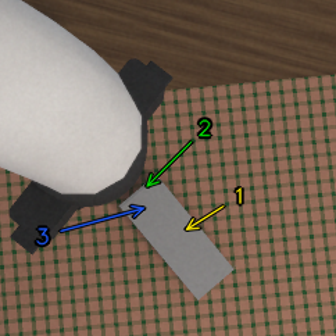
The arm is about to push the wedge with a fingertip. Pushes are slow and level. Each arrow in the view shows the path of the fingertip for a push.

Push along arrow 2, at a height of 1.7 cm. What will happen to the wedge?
It slides, and turns counterclockwise by about 20° (seen from above).
